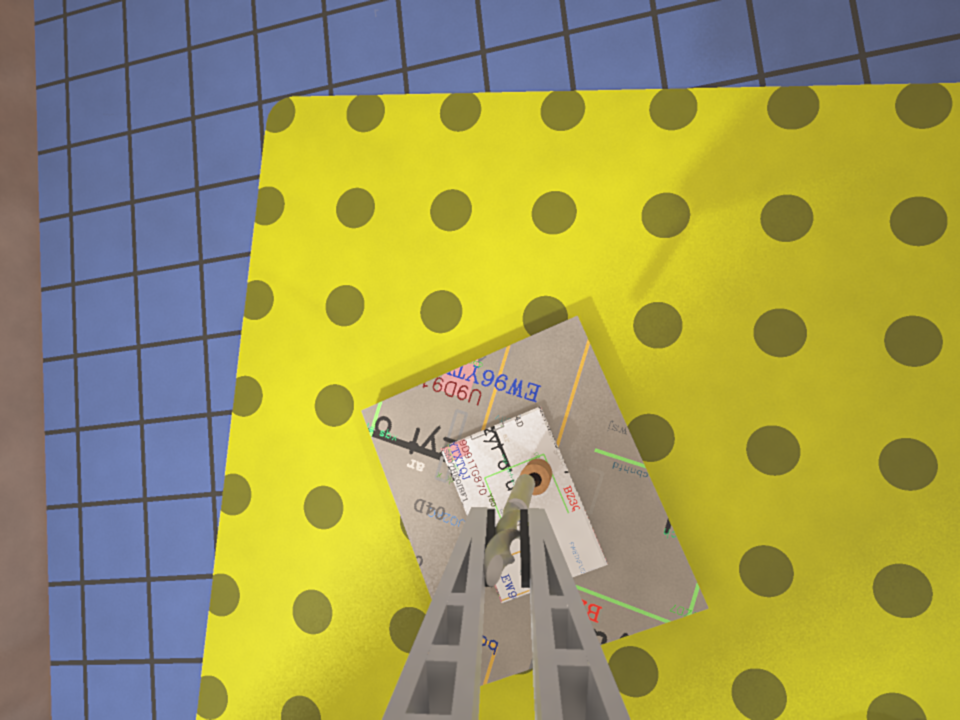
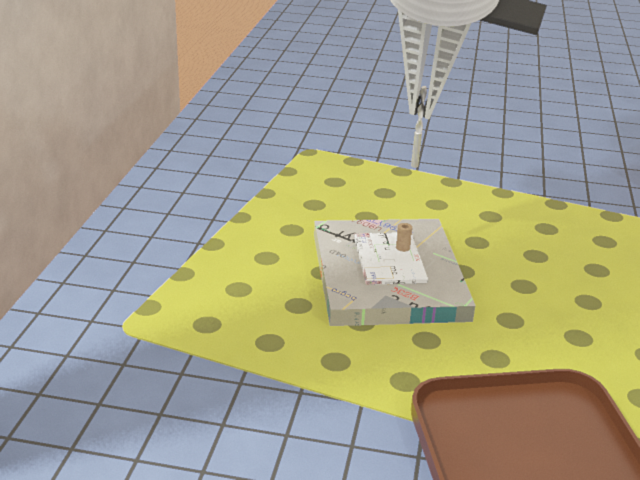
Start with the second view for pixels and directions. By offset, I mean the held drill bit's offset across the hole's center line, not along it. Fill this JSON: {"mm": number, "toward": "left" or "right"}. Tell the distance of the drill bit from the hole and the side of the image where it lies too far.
{"mm": 2.6, "toward": "right"}
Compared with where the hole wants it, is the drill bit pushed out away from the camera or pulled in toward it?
Pushed out
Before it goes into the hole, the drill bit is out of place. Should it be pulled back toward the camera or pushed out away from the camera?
Pulled back
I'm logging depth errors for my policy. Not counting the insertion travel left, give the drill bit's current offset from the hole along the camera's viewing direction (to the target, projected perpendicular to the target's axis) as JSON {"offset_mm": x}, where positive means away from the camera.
{"offset_mm": 5.9}
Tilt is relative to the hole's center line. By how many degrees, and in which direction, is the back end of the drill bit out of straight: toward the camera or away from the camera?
3°, toward the camera
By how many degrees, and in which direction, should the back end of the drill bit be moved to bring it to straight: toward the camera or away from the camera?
3°, away from the camera
